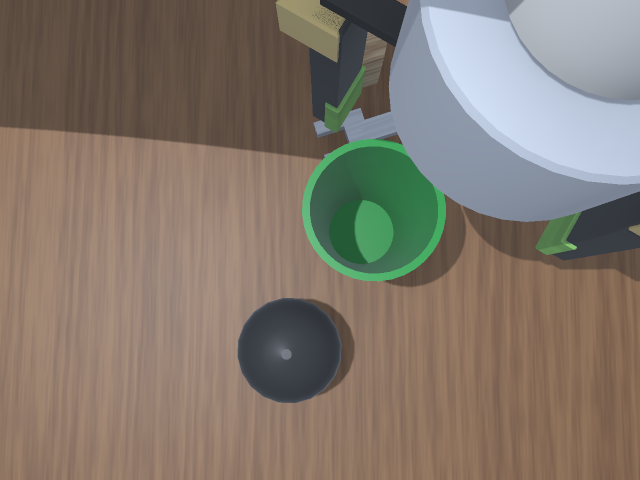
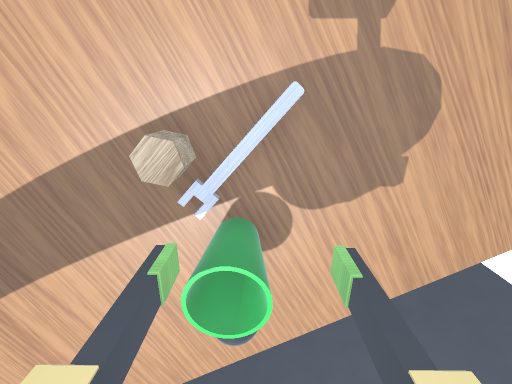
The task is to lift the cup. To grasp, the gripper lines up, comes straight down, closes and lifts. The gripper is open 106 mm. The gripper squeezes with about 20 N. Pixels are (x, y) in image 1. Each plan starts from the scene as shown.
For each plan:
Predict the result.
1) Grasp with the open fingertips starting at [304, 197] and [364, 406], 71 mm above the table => A finger hits the cup on the way in.
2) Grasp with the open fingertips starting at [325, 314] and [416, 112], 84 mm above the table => It's held firmly, and lifts cleanly.
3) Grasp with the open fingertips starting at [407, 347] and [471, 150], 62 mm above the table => It slips out as the fingers close.
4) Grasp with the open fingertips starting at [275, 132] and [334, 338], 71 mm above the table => It slips out as the fingers close.
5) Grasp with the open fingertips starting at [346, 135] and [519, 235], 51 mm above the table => A finger catches its edge, and pushes it aside.
